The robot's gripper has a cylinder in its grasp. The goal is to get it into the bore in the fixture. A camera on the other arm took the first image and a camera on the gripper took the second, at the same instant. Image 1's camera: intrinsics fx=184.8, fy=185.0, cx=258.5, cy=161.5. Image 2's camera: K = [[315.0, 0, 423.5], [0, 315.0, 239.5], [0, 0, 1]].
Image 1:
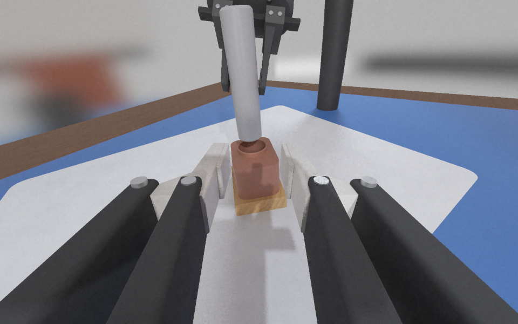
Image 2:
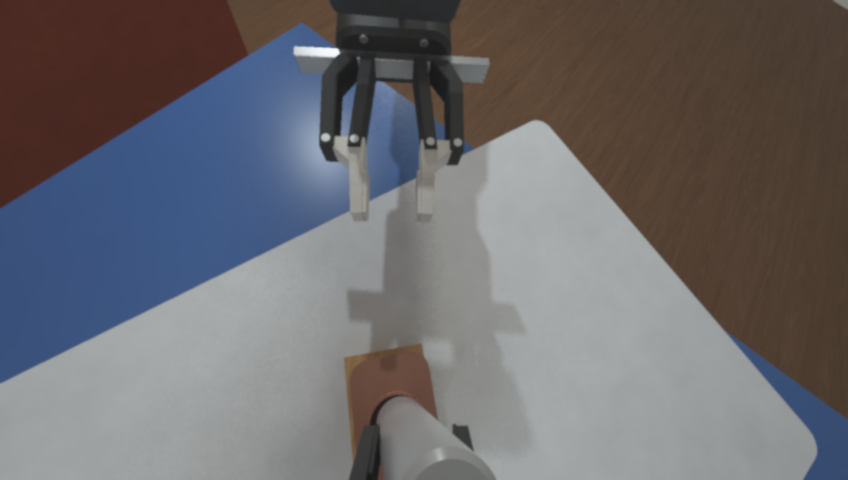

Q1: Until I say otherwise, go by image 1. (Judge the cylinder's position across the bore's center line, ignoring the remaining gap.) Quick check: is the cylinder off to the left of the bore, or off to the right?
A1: It's off to the left.

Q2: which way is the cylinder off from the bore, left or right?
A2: left

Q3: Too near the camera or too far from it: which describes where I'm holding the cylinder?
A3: Too near the camera.
